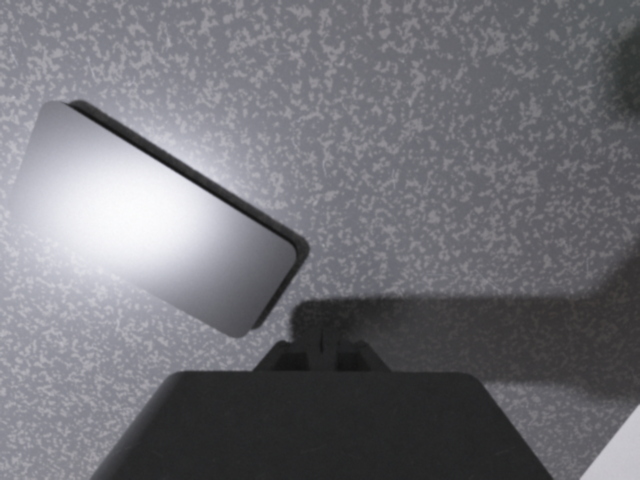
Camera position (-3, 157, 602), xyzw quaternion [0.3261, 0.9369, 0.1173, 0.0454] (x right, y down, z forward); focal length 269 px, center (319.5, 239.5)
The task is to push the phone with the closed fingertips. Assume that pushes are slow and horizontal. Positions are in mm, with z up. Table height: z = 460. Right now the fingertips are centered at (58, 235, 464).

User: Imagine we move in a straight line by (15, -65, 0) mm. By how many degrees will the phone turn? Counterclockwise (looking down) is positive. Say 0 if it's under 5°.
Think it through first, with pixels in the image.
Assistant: The push goes from (321, 344) to (227, 277).
In the image, it goes mostly left.
The center of mass is at (159, 230).
The push's line passes through the center of mass.
Pushing left, through the center of mass, slides it with almost no turn.
Answer: 0
